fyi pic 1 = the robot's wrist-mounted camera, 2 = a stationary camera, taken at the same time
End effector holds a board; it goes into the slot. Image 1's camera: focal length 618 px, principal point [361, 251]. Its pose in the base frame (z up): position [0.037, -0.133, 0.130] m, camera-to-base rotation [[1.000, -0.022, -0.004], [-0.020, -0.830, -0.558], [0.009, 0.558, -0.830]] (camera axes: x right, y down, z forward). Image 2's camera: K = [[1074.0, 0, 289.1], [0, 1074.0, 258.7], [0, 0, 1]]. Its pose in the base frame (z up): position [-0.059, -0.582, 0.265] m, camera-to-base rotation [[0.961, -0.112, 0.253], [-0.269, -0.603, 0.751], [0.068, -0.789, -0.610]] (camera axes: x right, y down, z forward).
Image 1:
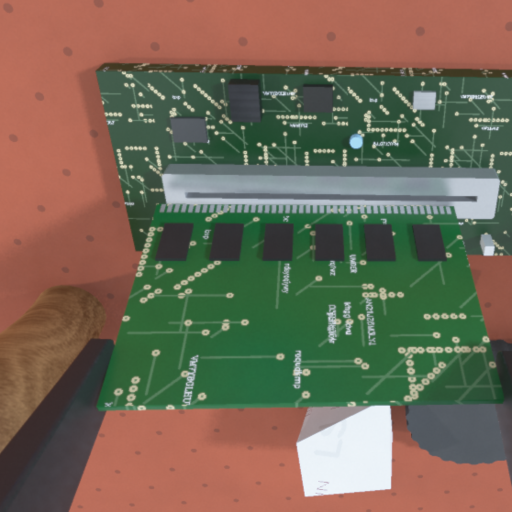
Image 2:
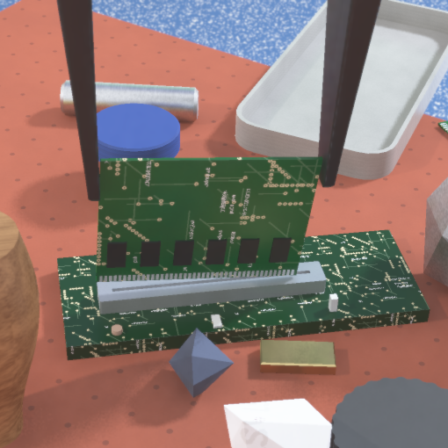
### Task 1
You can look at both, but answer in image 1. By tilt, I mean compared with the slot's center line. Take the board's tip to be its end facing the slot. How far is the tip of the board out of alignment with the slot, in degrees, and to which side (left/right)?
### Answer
4 degrees, left

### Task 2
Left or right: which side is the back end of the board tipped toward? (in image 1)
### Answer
Right

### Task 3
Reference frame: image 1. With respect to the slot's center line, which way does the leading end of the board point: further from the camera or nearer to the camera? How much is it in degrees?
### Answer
9° nearer

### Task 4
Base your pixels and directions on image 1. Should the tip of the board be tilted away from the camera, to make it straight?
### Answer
Yes

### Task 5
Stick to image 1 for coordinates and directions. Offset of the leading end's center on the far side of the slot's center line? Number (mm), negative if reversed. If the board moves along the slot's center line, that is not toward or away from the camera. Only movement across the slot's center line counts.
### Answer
2

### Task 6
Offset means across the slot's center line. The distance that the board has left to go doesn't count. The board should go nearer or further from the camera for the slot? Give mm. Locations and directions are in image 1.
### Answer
Nearer, 2 mm.

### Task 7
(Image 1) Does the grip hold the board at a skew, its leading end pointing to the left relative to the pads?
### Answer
yes

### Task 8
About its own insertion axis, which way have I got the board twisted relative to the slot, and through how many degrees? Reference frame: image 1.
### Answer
Clockwise, through 2 degrees.

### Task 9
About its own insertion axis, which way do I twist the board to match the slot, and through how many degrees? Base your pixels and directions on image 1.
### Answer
Counterclockwise, through 2 degrees.
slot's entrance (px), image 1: [331, 197]
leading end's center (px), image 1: [308, 206]
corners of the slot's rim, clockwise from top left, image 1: [190, 192], [471, 196], [471, 201], [191, 198]
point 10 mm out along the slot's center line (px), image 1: [330, 213]
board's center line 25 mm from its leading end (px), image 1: [307, 264]
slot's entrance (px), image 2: [213, 280]
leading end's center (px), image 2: [198, 277]
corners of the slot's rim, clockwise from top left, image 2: [116, 288], [305, 270], [306, 273], [116, 291]
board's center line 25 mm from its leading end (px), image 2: [203, 237]
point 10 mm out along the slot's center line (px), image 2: [213, 262]
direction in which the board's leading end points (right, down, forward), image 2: [-0.15, 0.69, 0.71]
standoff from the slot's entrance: 4 mm
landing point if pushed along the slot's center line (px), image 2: [197, 284]
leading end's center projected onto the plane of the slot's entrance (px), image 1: [309, 200]

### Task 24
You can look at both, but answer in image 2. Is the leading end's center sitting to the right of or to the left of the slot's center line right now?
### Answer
left

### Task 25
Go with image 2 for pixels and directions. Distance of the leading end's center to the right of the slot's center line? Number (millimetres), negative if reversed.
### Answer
-7
